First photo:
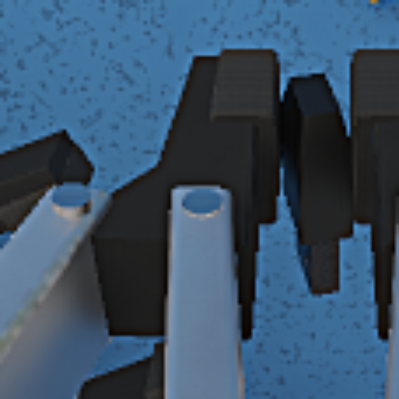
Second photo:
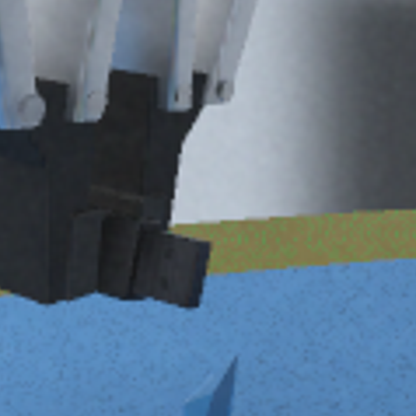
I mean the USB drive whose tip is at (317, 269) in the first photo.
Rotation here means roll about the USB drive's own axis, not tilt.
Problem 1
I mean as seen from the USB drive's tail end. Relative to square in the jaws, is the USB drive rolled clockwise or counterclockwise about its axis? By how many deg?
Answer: Counterclockwise, 12.6°
